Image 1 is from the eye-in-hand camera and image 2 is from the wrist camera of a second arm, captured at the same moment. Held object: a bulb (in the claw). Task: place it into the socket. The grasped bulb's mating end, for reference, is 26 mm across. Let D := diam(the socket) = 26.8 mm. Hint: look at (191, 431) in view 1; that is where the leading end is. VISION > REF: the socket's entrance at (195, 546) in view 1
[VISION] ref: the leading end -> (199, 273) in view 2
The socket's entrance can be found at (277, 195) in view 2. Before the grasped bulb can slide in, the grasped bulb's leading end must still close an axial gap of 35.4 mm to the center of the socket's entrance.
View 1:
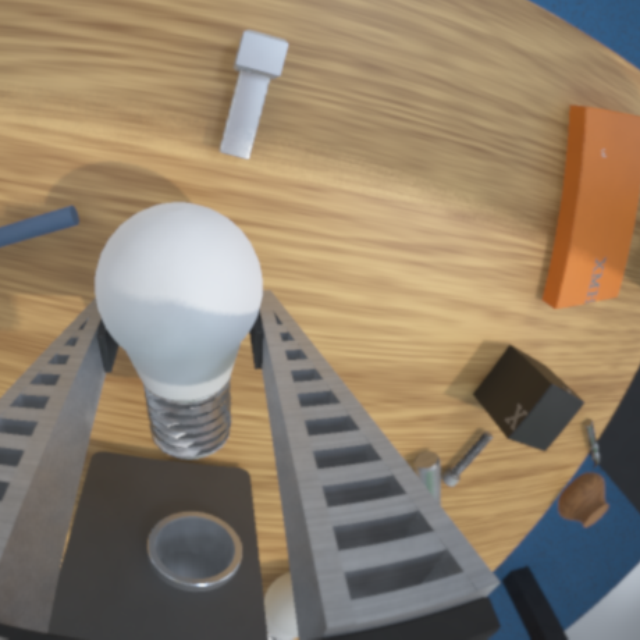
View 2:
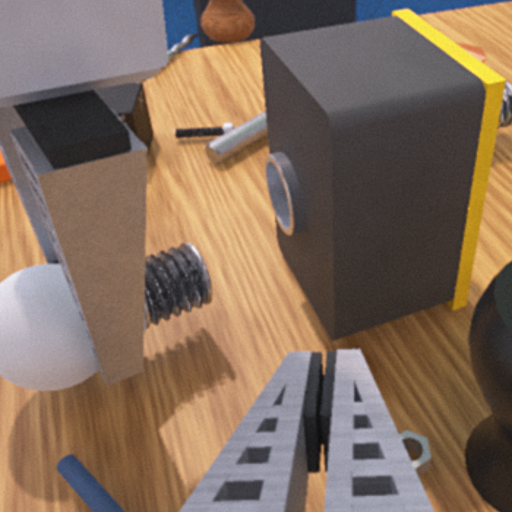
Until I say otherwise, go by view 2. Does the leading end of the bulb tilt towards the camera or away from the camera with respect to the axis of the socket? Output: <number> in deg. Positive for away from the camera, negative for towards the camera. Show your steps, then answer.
If it were straight, the bulb would be seen about 85° from end-on
It's seen about 74° from end-on
Its rear end leans 85 - 74 = 11° towards the camera, so its leading end points away from the camera
So: 11
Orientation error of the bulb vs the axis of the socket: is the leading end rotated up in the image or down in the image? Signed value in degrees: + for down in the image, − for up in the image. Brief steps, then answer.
Leading end at (199, 273)
50 mm back along its center line: (62, 322)
If it were straight, that would be at (59, 312)
The difference has a component of 9.3 px down in the image
At about 2.88 px/mm, that's 9.3 / 2.88 = 3.2 mm
Its rear end leans asin(3.2 / 50) = 4° that way, so its leading end points up in the image
So: -4
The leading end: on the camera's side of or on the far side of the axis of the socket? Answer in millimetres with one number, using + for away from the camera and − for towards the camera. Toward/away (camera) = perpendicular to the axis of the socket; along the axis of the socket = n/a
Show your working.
View 2: leading end at (199, 273), socket at (277, 195)
View 1: leading end at (191, 431), socket at (195, 546)
Let g be the gap along the axis, d the offset away from view 2's camera, and s the offset downward in view 2
s ≈ 20.7 mm
In view 2 it looks 36.3 mm out along the axis: 0.97 g + 0.24 d - 0.01 s = 36.3
In view 1 it looks -10.2 mm across the axis (right is positive): 0.64 d - 0.77 s = -10.2
Solving: g = 35.4 mm, d = 9.0 mm
So: 9.0
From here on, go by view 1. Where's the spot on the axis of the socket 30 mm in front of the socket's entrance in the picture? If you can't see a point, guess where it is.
(208, 494)
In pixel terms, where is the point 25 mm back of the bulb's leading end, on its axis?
(185, 372)
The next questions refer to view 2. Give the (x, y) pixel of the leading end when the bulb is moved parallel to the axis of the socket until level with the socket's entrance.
(286, 248)
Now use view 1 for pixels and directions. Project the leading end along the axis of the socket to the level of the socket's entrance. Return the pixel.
(179, 497)
